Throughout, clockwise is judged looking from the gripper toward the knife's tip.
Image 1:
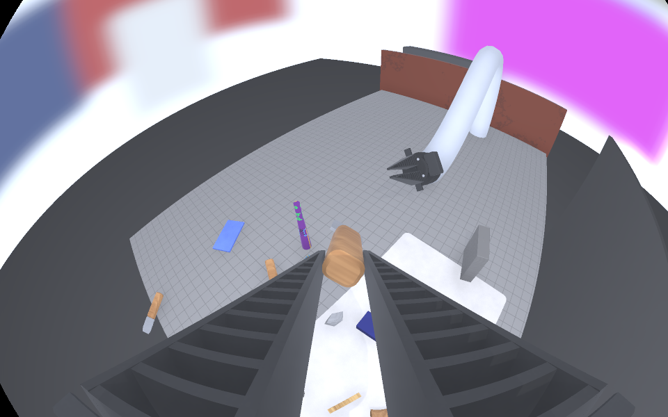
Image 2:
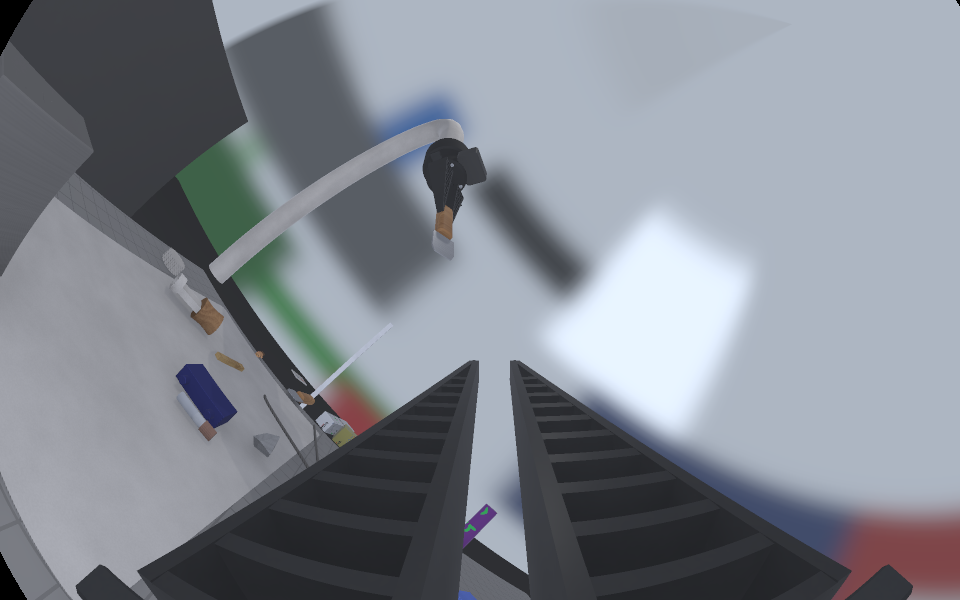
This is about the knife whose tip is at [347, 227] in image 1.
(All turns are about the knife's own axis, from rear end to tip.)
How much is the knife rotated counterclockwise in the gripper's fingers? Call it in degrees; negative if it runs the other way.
-31.0

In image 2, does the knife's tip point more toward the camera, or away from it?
toward
